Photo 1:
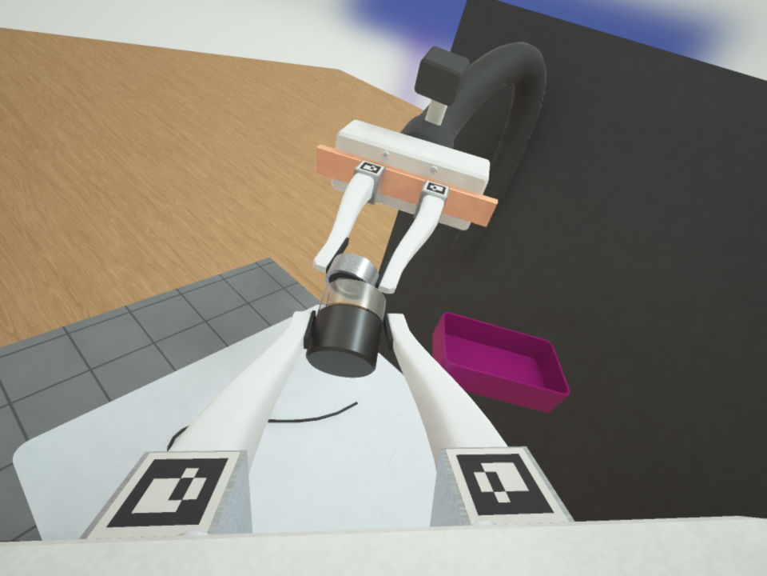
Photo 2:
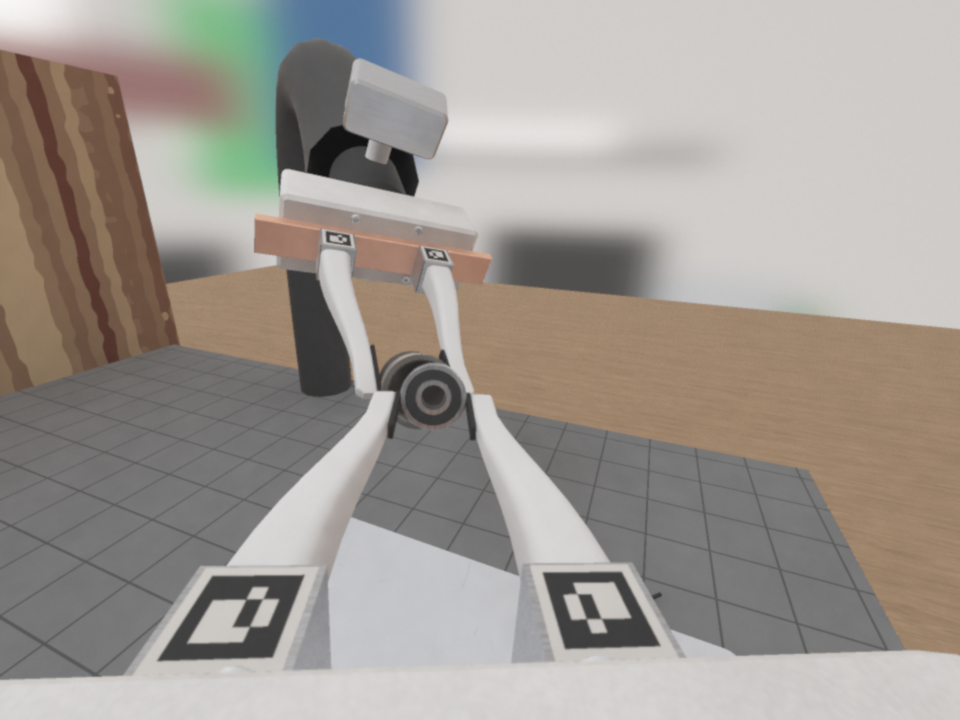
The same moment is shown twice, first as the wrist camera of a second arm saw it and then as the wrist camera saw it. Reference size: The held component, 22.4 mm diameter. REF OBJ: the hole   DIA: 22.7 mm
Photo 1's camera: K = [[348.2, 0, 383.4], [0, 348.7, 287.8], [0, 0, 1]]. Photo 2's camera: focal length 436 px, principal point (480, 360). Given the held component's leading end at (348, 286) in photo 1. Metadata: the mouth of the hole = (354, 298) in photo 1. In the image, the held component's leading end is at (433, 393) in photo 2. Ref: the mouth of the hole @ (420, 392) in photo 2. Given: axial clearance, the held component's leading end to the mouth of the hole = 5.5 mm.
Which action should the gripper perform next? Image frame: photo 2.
Tilt the held component's rear end 10° right, pivoting on its leading end. Move the held component 3.9 mm left. Then push it straight in.
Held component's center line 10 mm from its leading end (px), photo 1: (355, 270)
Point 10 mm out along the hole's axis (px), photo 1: (358, 280)
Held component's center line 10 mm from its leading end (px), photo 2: (433, 397)
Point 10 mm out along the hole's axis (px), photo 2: (424, 395)
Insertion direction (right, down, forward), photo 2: [-0.27, -0.06, 0.96]
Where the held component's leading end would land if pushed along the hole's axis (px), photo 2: (431, 391)
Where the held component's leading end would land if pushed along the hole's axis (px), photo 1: (345, 296)
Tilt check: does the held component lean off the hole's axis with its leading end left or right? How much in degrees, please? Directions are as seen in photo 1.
Left, 10°
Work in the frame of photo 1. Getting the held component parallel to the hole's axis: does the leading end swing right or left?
Right
